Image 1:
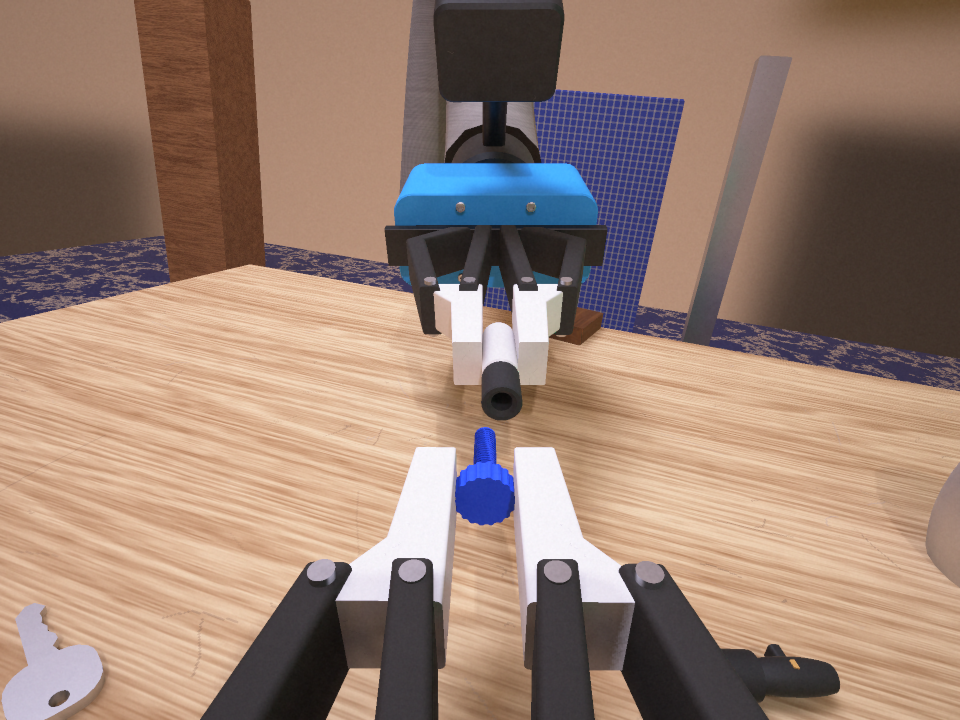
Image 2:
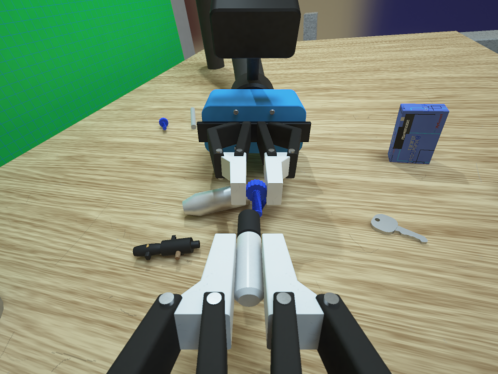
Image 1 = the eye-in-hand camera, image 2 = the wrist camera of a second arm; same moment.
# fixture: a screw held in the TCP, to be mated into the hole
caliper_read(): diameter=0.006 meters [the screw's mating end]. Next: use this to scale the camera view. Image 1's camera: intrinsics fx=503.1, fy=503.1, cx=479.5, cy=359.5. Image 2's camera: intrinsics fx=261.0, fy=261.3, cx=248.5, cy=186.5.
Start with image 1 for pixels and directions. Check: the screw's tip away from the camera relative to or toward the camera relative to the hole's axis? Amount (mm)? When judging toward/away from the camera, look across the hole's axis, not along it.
away, 5 mm

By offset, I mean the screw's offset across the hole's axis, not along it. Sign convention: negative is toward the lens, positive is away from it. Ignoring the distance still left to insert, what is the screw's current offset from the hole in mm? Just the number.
5
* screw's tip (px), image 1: (485, 435)
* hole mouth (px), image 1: (501, 404)
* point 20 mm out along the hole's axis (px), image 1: (504, 445)
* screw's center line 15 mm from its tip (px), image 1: (485, 469)
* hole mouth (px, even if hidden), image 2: (248, 217)
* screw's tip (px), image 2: (257, 214)
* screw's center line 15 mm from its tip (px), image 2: (256, 199)
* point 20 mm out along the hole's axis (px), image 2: (248, 195)
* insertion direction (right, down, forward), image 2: [0.00, 0.56, -0.83]
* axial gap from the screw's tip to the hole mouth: 8 mm
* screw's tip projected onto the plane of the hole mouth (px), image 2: (257, 224)
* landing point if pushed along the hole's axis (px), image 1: (485, 418)

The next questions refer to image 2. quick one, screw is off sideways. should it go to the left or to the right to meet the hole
to the left

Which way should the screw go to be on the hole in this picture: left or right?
left
